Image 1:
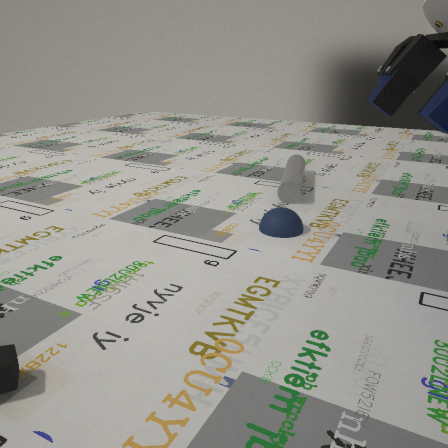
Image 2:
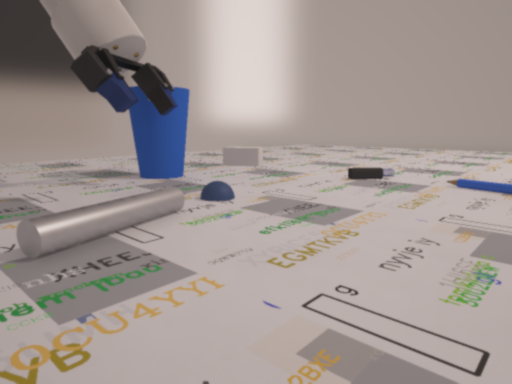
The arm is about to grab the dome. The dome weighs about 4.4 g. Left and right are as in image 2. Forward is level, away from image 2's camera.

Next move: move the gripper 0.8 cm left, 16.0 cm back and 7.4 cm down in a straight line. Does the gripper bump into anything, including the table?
Yes.
